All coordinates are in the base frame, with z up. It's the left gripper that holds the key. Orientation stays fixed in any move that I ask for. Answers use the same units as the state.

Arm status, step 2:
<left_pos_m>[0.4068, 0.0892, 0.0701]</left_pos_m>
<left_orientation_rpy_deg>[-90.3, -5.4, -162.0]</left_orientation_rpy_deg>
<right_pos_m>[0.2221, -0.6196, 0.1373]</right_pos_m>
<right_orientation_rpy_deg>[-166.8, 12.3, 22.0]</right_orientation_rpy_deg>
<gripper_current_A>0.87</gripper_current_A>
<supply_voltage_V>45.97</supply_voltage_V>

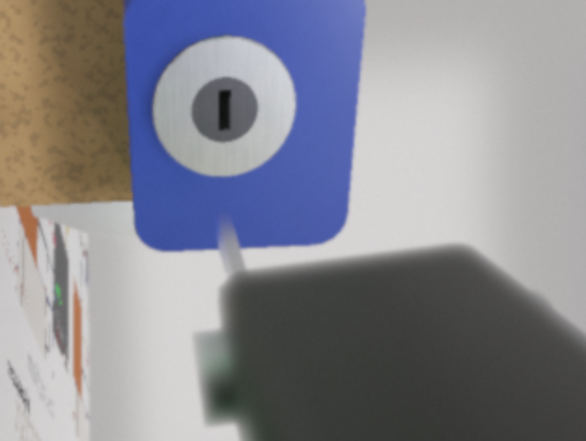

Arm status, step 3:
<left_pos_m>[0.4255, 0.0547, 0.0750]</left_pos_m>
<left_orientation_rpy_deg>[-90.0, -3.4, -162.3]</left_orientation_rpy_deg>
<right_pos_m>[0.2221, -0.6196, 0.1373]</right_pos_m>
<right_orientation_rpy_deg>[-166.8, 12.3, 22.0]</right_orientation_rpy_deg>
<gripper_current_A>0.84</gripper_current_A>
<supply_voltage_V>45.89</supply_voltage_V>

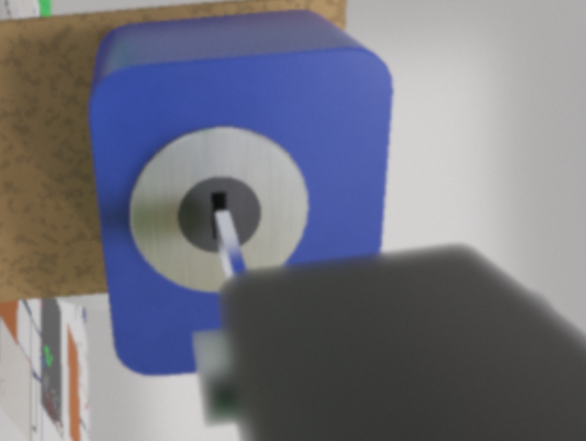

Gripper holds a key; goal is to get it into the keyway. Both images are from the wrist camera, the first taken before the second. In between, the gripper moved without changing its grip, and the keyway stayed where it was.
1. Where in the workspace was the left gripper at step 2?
[0.4068, 0.0892, 0.0701]
